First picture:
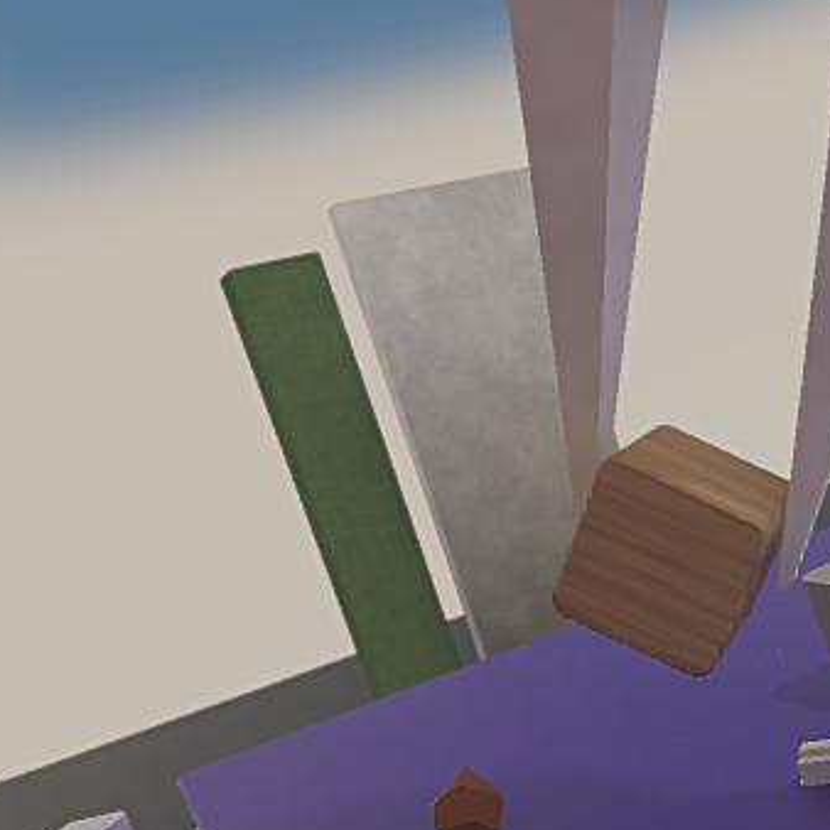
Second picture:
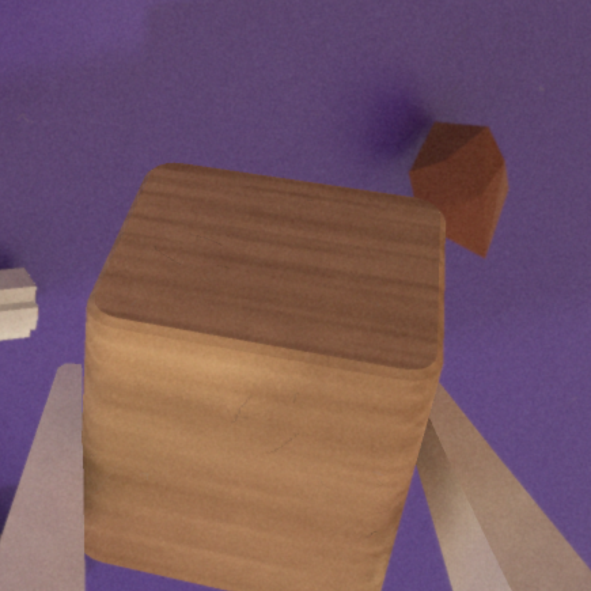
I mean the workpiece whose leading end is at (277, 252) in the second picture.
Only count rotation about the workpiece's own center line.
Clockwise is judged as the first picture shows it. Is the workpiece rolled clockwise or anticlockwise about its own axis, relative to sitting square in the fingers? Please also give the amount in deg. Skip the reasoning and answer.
Clockwise, 15 deg
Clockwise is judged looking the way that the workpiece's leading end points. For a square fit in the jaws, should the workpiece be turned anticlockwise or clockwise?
Clockwise
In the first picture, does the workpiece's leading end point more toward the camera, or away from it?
Toward
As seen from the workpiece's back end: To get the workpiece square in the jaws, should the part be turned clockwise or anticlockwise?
Clockwise
